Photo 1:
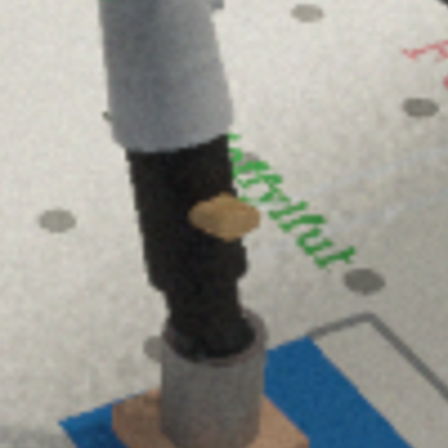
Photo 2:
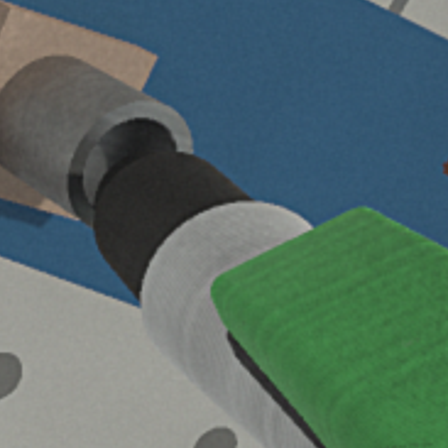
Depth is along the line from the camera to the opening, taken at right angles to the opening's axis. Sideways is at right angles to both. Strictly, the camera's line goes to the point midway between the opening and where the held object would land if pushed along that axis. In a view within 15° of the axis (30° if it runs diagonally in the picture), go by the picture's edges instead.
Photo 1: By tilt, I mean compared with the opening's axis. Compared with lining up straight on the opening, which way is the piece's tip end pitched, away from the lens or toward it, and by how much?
Toward the lens, 12.5°

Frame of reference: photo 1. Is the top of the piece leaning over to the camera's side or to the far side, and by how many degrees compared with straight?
To the far side, 12.5 degrees.

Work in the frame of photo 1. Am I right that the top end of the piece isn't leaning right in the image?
Yes

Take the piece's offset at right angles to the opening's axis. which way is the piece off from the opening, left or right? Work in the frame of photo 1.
left

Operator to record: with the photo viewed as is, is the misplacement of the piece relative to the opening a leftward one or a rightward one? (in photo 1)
Leftward

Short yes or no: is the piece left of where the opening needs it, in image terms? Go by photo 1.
Yes

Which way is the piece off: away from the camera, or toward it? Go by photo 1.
toward

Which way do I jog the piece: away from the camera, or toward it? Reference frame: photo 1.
away

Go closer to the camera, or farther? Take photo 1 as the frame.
Farther.
